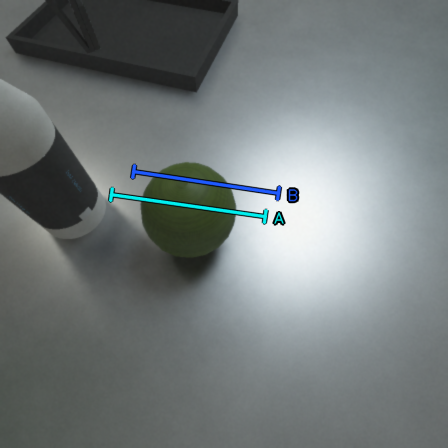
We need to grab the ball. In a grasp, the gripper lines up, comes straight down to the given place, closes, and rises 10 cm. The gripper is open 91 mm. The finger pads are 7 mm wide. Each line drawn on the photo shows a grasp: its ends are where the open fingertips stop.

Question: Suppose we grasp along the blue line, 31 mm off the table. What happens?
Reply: It slips out of the fingers as they lift.
